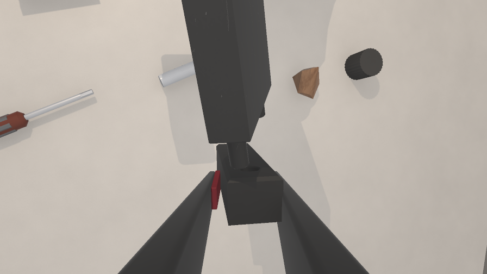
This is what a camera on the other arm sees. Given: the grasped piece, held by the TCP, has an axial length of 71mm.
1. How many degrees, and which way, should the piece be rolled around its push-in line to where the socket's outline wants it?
19.4° counterclockwise.
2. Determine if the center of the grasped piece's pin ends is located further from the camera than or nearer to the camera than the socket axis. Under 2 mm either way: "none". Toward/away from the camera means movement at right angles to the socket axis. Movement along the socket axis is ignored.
Nearer
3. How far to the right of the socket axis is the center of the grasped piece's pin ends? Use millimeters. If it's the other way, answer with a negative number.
4.2
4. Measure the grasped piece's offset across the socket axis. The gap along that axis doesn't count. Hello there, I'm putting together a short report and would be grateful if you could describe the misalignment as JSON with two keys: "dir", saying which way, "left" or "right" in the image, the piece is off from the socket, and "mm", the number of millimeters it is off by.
{"dir": "right", "mm": 4.2}
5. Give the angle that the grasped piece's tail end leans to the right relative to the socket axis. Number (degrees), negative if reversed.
-6.5
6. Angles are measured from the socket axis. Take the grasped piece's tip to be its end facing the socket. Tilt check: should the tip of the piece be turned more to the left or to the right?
left
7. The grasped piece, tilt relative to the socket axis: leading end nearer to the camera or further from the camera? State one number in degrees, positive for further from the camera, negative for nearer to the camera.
15.4
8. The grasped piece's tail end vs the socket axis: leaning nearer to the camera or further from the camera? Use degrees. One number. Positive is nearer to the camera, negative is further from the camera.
15.4
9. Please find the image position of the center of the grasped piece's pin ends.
(251, 136)
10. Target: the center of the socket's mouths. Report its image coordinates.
(241, 156)
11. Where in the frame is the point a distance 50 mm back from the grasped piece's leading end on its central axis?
(233, 3)
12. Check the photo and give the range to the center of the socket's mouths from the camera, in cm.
13.7 cm
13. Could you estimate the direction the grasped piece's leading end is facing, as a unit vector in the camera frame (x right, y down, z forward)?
[0.13, 0.91, 0.40]
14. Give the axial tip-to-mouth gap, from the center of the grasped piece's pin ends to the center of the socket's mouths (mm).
10.5 mm
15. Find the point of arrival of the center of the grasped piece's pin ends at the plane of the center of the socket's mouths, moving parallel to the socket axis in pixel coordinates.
(251, 162)
